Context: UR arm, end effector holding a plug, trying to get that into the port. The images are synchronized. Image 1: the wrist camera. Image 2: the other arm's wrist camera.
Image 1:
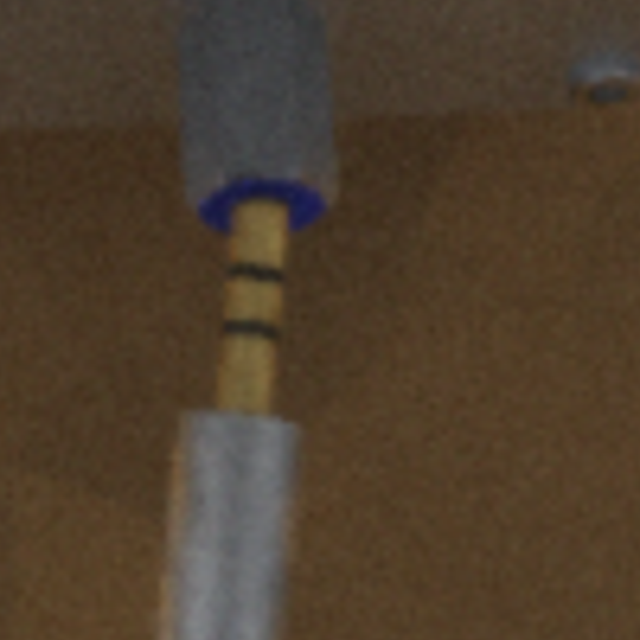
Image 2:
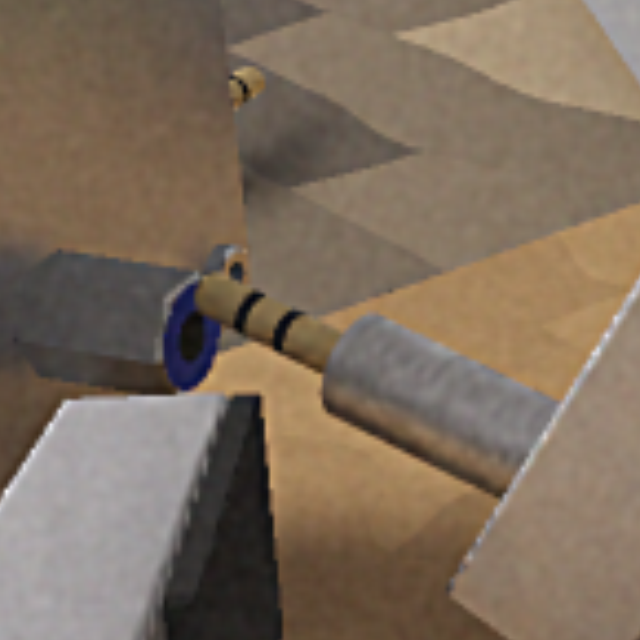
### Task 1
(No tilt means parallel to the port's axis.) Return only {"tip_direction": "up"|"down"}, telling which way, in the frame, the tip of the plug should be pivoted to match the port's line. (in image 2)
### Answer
{"tip_direction": "down"}
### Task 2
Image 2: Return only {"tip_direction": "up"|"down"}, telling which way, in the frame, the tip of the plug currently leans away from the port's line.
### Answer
{"tip_direction": "up"}
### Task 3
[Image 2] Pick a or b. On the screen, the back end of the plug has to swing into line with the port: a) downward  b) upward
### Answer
b
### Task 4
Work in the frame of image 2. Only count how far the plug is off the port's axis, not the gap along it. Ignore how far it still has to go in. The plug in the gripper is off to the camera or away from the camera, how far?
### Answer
To the camera, 2.0 mm.
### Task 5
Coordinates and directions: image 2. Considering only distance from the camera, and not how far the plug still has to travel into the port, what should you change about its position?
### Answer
Move it farther from the camera
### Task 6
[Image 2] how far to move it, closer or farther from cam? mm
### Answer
farther, 2.0 mm
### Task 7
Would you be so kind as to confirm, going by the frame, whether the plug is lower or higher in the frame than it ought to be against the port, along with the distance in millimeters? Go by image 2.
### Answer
Higher, 3.6 mm
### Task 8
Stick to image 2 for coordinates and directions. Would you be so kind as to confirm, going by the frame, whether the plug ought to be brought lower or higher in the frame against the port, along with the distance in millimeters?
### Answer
Lower, 3.6 mm
